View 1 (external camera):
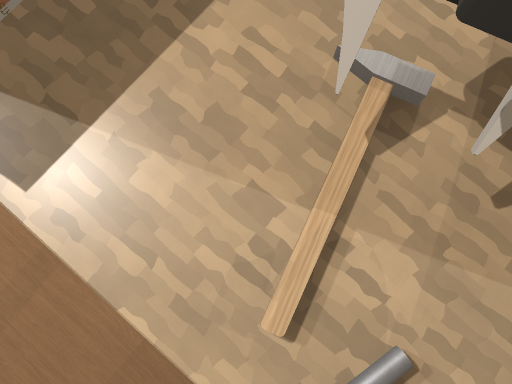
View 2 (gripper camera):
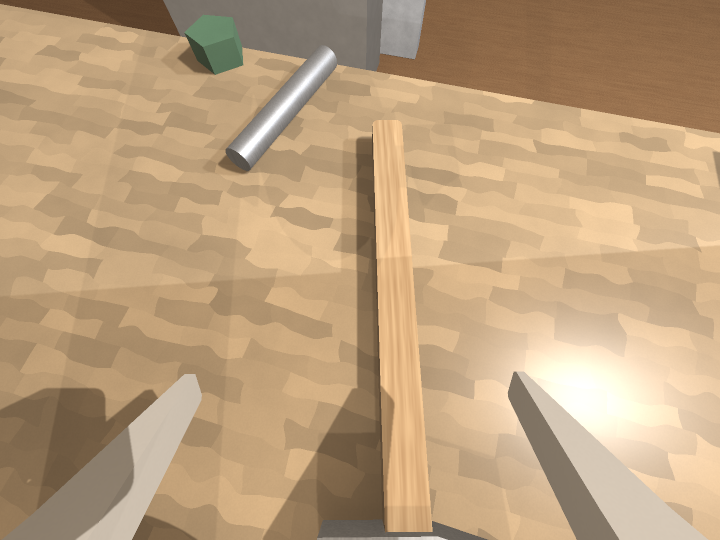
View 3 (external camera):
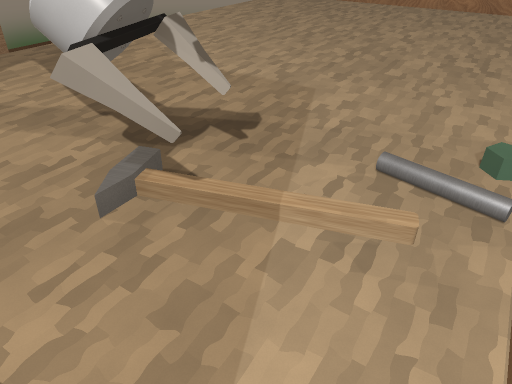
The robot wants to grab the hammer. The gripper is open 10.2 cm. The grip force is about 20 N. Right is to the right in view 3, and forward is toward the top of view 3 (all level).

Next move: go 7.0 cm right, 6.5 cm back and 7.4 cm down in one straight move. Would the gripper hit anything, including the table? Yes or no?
Yes
